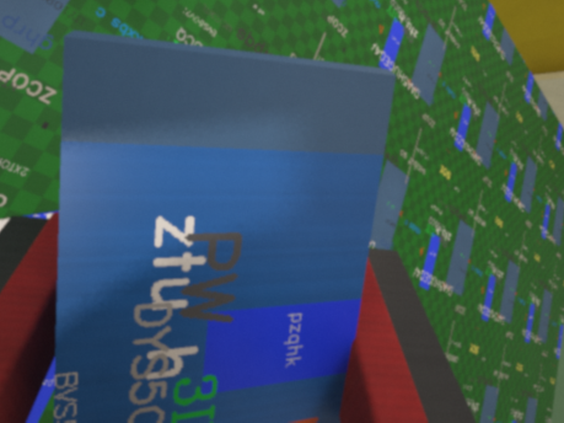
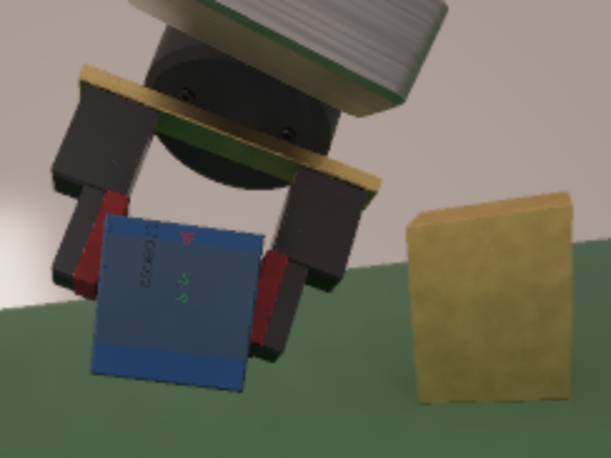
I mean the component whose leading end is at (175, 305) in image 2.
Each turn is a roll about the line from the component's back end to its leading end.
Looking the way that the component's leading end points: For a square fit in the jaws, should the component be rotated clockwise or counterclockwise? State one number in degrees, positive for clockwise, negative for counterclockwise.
-13

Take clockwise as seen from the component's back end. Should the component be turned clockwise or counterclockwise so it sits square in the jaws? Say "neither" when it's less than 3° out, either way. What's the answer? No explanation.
counterclockwise
